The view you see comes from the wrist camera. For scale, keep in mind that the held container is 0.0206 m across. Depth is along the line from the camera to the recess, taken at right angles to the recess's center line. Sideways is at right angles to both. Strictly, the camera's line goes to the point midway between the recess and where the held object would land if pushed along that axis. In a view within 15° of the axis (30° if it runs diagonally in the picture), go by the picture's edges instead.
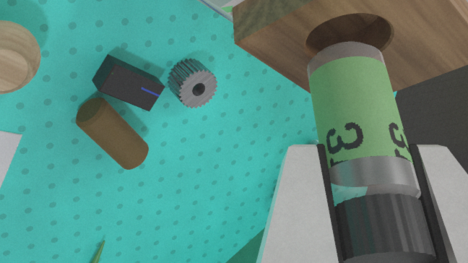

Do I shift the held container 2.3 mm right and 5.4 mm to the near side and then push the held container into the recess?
Yes. It's already straight, so go ahead.
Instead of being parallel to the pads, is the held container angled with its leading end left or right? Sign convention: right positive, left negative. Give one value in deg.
0.0
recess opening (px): (347, 41)
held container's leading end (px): (343, 59)
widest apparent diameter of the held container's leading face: 61 px
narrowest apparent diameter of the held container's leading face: 32 px
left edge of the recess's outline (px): (306, 50)
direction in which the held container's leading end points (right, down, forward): [0.01, -0.83, 0.56]
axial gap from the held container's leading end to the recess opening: 1.9 mm
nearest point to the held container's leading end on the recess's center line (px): (349, 46)
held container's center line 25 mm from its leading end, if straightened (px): (360, 139)
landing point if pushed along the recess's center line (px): (341, 53)
